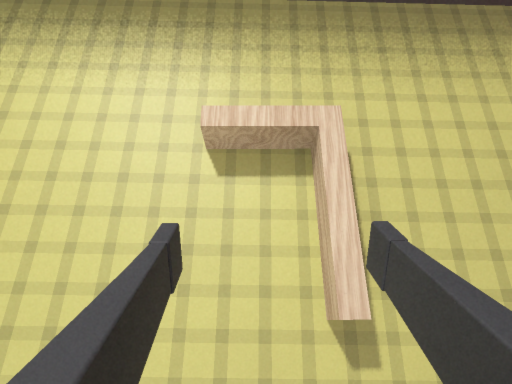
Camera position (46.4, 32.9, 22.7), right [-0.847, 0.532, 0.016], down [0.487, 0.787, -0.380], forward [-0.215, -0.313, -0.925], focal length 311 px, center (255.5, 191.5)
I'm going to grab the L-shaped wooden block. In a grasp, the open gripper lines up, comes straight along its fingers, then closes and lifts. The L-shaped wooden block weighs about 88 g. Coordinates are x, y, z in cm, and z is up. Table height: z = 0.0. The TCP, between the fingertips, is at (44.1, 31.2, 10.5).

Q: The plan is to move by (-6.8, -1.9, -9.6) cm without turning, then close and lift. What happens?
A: It's held firmly, and lifts cleanly.

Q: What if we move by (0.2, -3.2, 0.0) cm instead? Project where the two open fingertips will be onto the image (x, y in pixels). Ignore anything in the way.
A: (143, 186) and (317, 185)

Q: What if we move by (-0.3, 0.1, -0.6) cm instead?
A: (190, 248) and (368, 246)

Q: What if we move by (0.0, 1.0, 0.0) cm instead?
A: (193, 269) and (385, 267)

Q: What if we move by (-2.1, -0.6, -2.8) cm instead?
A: (225, 227) and (373, 226)
